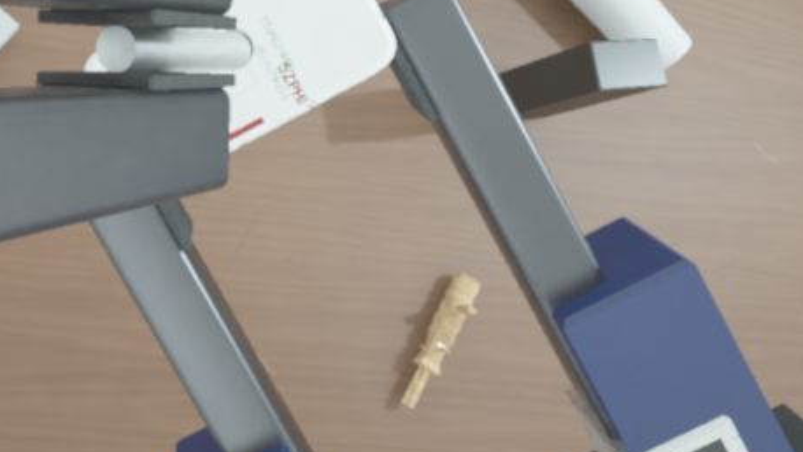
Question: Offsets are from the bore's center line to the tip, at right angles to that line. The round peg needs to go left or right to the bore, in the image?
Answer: Left
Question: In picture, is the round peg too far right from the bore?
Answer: Yes
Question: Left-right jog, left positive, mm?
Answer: 0.9 mm
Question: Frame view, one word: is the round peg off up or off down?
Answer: down
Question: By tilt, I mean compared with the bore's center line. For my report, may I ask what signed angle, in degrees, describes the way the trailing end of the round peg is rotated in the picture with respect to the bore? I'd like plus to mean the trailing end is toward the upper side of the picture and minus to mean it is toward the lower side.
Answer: -3°
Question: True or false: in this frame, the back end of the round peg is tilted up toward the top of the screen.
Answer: False
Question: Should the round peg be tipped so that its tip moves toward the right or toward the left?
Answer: Its tip should move toward the left.
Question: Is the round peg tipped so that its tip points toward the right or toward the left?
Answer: Its tip points toward the right.
